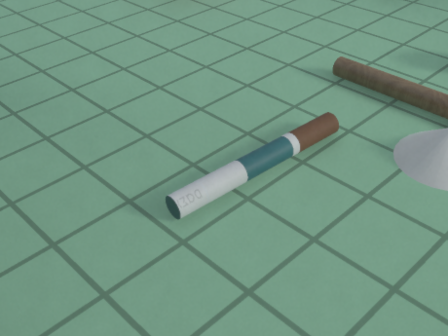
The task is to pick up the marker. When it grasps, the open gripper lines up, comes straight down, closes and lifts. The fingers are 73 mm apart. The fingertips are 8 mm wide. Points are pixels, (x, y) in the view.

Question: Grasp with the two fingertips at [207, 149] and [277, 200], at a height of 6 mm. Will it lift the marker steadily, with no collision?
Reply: Yes
